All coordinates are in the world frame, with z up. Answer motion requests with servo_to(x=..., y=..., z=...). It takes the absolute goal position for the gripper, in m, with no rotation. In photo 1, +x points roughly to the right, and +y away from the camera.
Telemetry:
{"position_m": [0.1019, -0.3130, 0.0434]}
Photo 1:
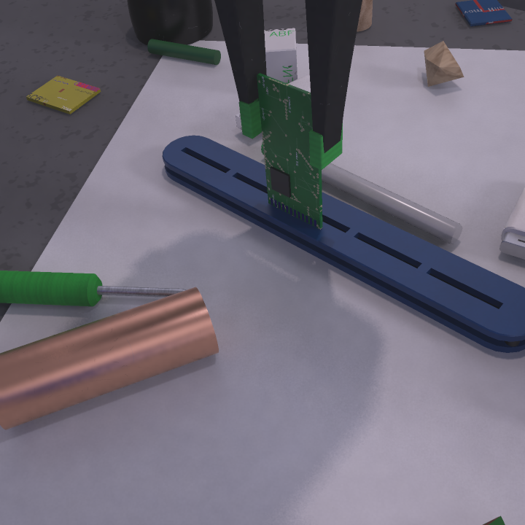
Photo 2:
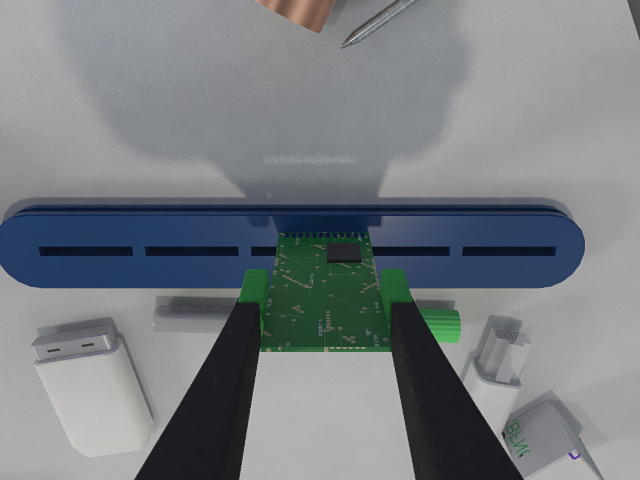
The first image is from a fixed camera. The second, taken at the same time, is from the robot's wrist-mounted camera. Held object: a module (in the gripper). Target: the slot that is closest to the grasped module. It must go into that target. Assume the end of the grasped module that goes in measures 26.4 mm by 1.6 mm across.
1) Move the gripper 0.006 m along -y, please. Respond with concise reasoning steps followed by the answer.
Now at [0.1019, -0.3130, 0.0434]
Move by [0.0000, -0.0060, 0.0000]
x: 0.1019 + 0.0000 = 0.1019
y: -0.3130 - 0.0060 = -0.3190
z: 0.0434 + 0.0000 = 0.0434
Answer: servo_to(x=0.1019, y=-0.3190, z=0.0434)
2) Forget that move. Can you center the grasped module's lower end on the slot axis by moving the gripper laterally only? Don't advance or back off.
servo_to(x=0.1115, y=-0.3126, z=0.0434)
